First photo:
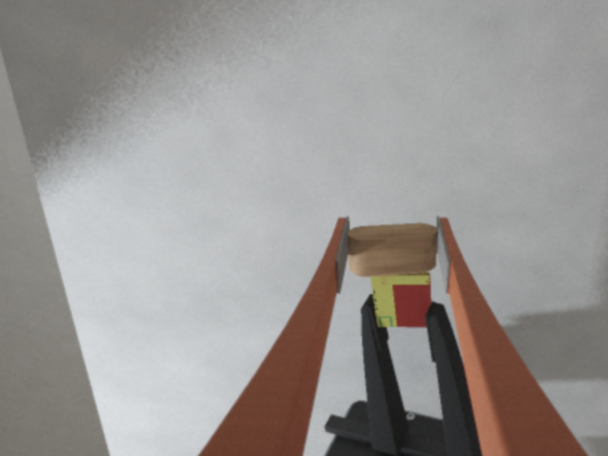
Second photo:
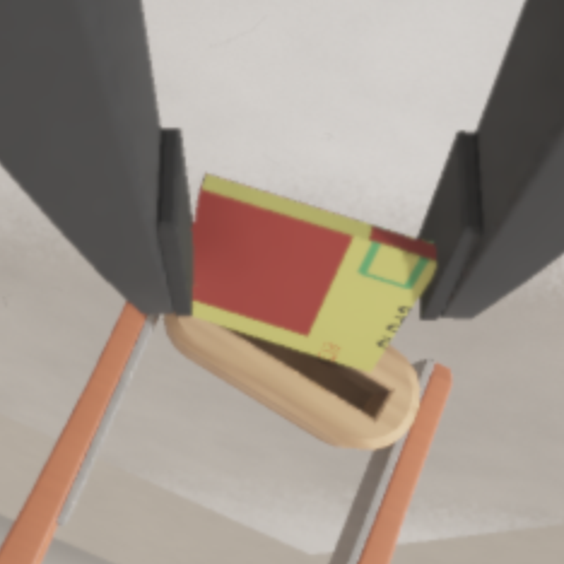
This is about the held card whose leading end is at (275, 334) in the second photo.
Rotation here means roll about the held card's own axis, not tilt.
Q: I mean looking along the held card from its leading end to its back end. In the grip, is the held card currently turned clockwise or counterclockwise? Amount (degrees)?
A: 15.3° counterclockwise
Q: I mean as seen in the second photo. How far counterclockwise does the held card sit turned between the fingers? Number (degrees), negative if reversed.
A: -15.3
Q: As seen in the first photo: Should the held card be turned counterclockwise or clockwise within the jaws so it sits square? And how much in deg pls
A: 15.3° clockwise
